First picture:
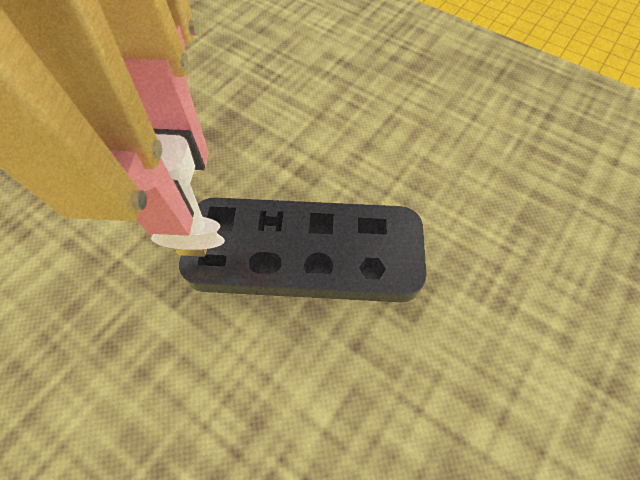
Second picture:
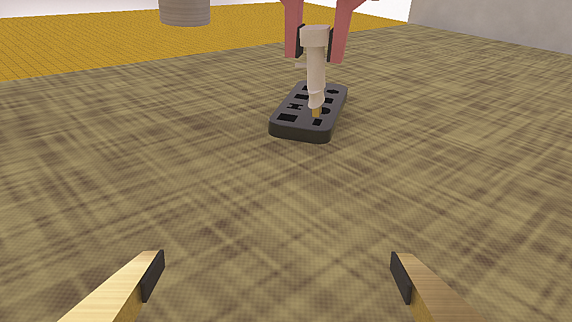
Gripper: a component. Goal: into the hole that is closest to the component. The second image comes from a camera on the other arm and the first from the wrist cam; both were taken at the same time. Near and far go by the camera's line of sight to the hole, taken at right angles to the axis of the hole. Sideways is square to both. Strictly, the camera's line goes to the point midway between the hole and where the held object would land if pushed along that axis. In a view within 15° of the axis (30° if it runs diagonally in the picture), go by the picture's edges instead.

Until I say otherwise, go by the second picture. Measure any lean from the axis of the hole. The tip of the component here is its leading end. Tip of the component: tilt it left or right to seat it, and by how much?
Left by 7°
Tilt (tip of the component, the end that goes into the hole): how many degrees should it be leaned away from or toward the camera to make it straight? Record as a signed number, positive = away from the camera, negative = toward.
2°
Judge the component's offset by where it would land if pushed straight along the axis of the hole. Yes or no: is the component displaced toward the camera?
Yes
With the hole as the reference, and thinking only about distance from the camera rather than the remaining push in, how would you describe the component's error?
Closer to the camera than the target
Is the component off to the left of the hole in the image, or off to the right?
It's off to the left.
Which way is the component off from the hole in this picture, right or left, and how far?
Left, 0.8 mm
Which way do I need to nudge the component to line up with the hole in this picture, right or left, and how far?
Right, 0.8 mm
